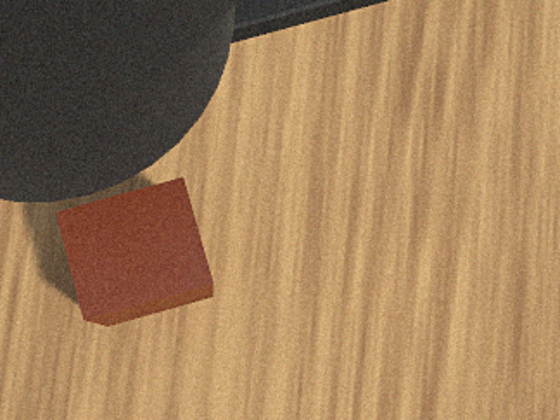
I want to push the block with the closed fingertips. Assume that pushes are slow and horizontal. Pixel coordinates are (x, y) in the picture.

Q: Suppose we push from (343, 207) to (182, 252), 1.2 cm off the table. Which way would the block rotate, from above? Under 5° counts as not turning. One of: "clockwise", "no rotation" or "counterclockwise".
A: no rotation
